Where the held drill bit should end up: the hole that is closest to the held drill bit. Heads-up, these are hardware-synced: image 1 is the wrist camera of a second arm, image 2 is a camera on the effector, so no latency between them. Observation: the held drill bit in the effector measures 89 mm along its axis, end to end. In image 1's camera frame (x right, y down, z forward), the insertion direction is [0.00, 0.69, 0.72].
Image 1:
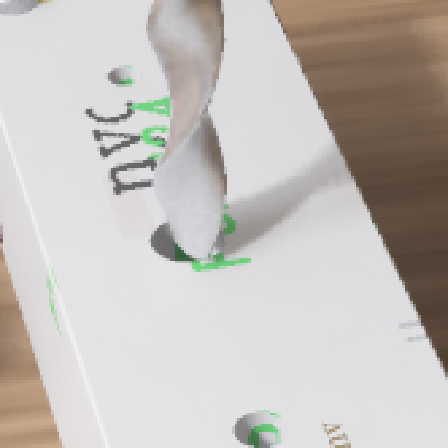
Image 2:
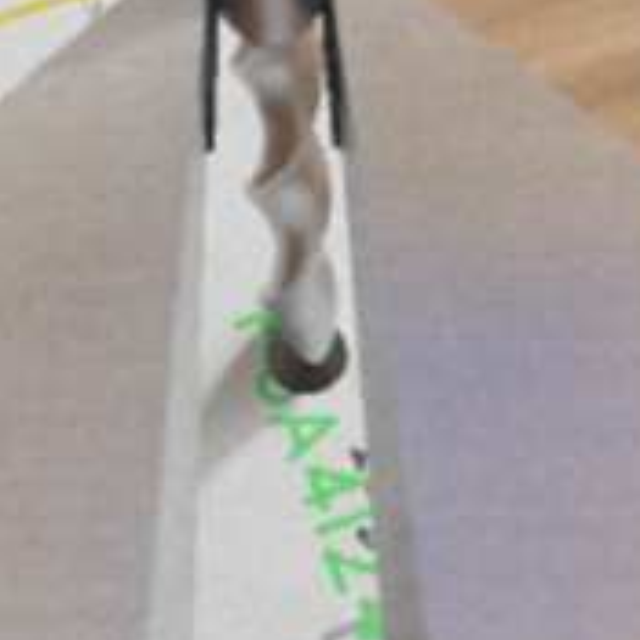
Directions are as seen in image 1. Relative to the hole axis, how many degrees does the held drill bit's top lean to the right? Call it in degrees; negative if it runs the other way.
1
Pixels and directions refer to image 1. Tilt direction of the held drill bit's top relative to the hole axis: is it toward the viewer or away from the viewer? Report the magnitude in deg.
Toward, 6 deg
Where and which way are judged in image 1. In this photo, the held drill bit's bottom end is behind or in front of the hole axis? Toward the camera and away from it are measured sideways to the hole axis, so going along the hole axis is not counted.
In front
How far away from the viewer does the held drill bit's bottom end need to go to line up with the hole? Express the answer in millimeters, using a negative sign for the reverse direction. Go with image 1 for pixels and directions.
1.8
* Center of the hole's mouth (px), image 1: (188, 239)
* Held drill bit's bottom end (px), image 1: (190, 236)
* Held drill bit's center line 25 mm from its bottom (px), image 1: (185, 26)
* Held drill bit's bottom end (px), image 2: (300, 330)
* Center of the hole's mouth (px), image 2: (306, 355)
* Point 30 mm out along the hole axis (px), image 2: (306, 215)
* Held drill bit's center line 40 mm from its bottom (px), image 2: (277, 79)
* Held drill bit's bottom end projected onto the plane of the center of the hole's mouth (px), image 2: (300, 336)
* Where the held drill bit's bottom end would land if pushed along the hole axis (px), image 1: (191, 250)
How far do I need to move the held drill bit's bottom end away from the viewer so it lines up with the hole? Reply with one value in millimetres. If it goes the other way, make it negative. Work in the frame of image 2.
-1.7
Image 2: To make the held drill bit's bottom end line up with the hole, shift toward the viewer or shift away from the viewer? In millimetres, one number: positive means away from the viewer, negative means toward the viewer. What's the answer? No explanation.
-1.7
